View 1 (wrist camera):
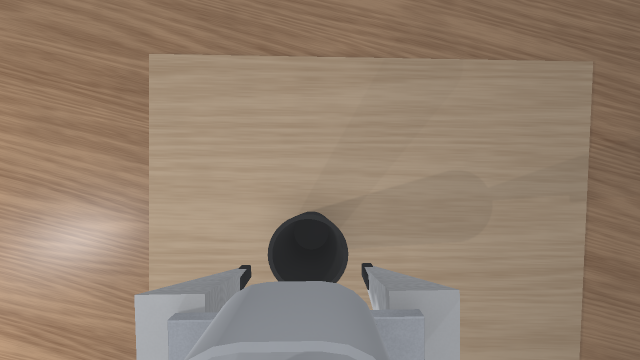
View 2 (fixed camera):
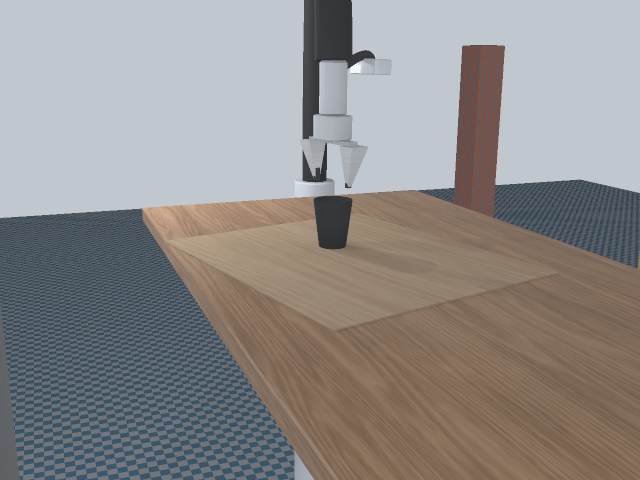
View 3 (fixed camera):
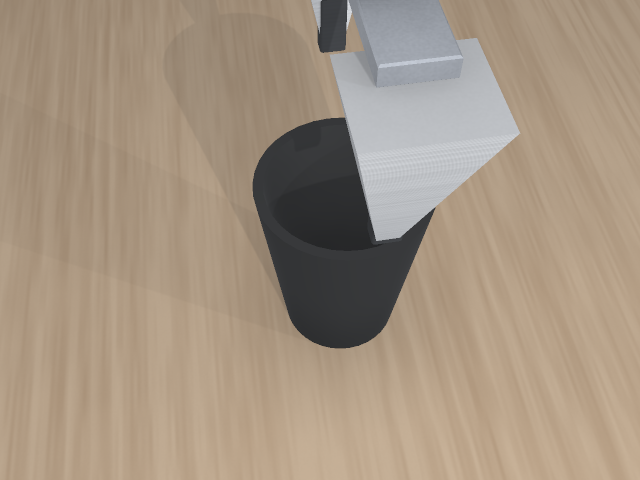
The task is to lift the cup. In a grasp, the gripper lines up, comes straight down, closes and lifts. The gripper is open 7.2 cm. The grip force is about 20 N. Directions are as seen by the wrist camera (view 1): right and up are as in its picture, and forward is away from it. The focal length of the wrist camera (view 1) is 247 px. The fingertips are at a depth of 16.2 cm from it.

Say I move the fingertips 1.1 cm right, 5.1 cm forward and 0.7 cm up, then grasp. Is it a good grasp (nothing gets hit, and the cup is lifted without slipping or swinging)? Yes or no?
No

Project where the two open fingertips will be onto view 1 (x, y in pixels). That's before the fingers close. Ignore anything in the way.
(280, 241) and (364, 240)

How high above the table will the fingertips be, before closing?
4.7 cm

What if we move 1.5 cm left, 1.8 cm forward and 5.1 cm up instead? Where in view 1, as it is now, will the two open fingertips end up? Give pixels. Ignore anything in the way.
(237, 192) and (336, 190)

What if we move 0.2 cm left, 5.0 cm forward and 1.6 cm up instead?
(264, 230) and (348, 229)
